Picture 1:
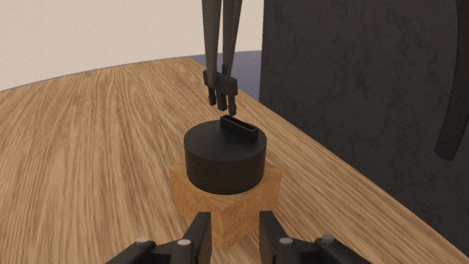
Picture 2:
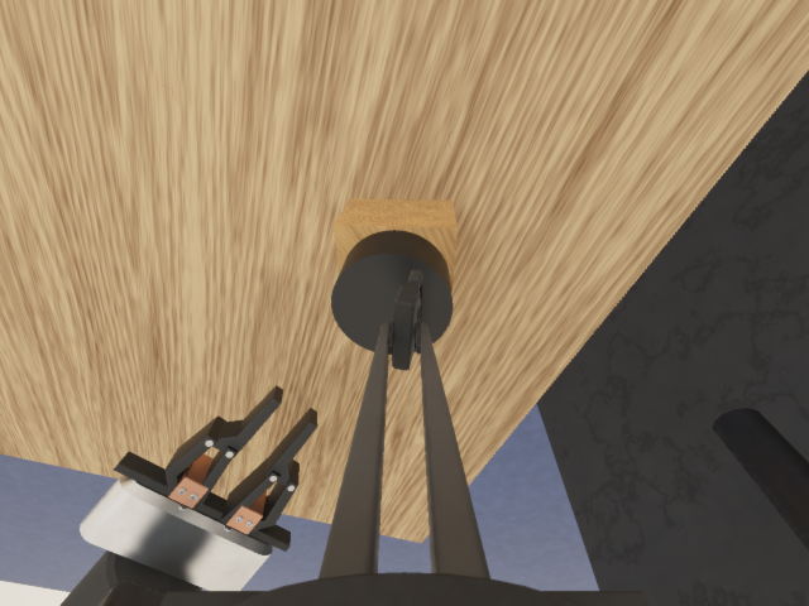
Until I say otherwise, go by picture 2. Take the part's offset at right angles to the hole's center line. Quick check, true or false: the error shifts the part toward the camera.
True
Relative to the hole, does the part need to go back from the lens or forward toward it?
Back from the lens, 22 mm.
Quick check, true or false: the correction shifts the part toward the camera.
False
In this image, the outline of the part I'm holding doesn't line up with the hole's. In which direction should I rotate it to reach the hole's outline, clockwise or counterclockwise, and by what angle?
Counterclockwise, 3°.
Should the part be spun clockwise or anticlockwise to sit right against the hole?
anticlockwise
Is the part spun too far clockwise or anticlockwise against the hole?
clockwise
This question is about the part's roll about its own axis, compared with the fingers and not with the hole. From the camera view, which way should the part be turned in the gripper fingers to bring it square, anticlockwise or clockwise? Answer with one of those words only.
anticlockwise
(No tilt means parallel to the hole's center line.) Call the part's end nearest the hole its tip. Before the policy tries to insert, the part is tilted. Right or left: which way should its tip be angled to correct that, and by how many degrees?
Left, 8 degrees
